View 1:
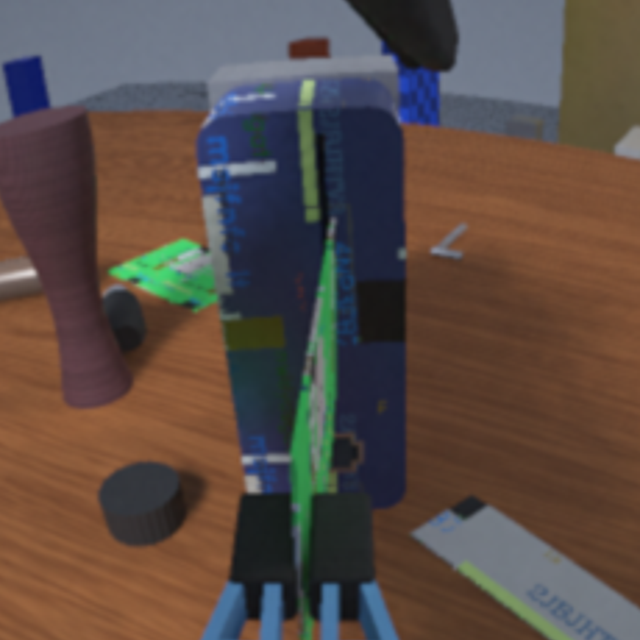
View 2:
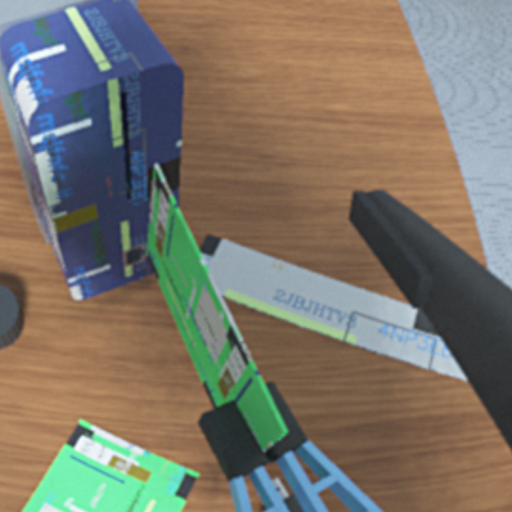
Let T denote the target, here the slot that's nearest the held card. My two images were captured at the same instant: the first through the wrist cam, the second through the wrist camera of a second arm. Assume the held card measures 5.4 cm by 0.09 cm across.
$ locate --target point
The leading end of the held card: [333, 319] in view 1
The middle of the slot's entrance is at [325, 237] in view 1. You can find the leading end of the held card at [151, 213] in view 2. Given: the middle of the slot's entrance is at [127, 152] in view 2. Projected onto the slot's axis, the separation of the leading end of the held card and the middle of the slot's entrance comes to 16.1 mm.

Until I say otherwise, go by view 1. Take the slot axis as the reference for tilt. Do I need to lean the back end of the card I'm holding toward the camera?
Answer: Yes.
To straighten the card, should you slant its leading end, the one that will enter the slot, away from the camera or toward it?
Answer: away
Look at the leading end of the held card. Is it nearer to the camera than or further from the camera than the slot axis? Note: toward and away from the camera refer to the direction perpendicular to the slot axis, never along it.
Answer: further
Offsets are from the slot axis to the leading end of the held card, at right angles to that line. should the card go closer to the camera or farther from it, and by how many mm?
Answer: closer to the camera, 15 mm
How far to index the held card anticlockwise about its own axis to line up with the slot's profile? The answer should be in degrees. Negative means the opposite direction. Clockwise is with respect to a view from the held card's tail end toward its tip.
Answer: 3
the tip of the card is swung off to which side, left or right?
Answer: right
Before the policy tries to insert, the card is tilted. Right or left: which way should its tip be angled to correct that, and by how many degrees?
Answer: Left, 4 degrees
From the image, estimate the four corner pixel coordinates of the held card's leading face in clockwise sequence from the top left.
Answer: [331, 224], [335, 224], [335, 404], [332, 403]
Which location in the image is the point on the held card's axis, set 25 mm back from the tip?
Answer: [326, 375]
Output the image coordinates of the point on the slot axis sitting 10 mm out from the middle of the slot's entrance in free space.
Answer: [325, 253]
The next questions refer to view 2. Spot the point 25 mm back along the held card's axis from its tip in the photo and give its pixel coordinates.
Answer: [179, 275]
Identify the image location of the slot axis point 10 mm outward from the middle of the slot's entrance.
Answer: [139, 174]
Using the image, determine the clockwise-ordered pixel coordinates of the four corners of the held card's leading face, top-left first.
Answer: [154, 167], [156, 166], [148, 251], [146, 251]
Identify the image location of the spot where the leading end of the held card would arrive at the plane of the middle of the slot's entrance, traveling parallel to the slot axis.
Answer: [132, 179]
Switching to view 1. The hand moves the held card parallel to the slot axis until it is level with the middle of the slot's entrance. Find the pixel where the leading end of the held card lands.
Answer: [333, 291]
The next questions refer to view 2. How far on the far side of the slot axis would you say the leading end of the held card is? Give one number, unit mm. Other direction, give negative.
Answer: 15
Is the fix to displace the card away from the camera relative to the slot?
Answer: No
